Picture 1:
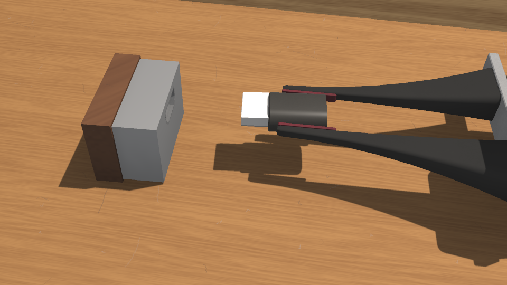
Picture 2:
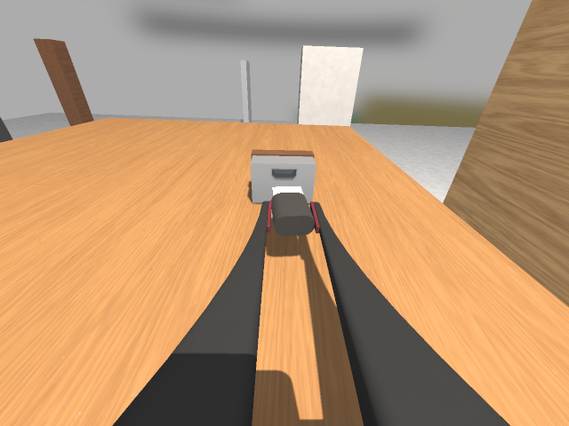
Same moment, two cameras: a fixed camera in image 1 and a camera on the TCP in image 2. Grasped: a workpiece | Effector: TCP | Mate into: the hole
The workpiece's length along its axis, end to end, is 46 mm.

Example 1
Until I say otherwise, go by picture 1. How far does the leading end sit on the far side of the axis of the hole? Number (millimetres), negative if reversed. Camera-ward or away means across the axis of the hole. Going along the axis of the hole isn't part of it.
-1

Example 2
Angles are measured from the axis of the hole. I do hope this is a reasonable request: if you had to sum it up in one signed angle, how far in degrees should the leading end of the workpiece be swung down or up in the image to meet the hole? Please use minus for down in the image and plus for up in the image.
+2°
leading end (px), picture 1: (241, 110)
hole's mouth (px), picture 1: (170, 106)
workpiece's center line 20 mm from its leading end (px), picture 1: (277, 111)
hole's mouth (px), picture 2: (284, 174)
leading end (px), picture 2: (286, 192)
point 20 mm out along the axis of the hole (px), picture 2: (285, 183)
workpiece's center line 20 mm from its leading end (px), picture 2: (289, 204)
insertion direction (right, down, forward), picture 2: [-0.04, -0.52, 0.86]
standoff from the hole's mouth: 40 mm
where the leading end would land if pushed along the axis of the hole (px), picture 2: (284, 173)
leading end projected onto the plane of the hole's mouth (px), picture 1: (170, 104)

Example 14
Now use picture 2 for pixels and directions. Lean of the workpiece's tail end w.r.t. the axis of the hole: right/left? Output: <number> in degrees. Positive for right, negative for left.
4

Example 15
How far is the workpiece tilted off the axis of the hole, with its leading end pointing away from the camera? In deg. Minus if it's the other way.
0

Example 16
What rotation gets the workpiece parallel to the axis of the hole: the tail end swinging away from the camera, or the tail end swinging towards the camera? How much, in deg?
0°
